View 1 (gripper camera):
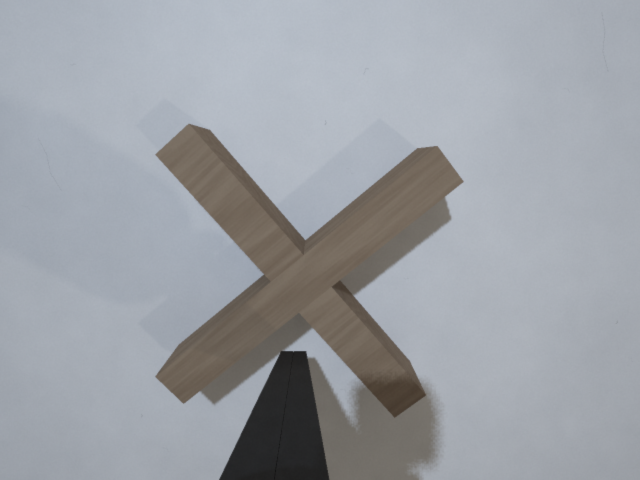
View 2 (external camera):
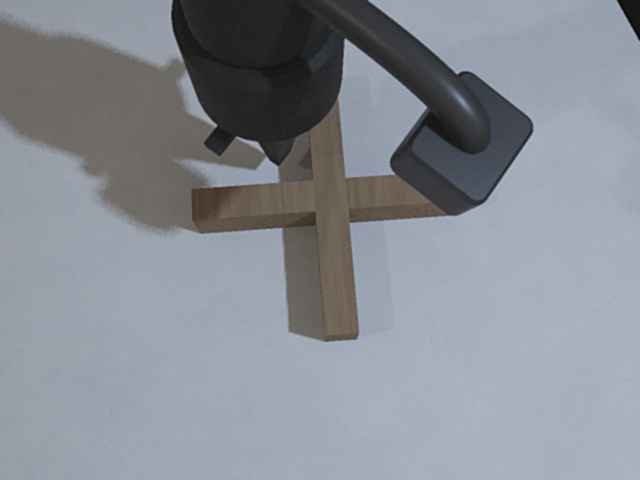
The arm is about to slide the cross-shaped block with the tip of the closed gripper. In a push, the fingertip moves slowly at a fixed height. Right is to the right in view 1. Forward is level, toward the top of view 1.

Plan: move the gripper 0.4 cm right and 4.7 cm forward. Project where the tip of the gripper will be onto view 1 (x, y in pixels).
(300, 262)

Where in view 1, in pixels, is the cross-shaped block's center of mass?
(302, 273)

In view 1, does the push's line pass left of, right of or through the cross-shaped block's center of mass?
Through it

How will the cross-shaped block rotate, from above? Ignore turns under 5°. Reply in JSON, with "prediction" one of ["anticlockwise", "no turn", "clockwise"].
{"prediction": "no turn"}

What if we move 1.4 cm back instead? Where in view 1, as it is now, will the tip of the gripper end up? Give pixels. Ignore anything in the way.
(294, 380)

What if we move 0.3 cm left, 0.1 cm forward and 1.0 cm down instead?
(288, 343)
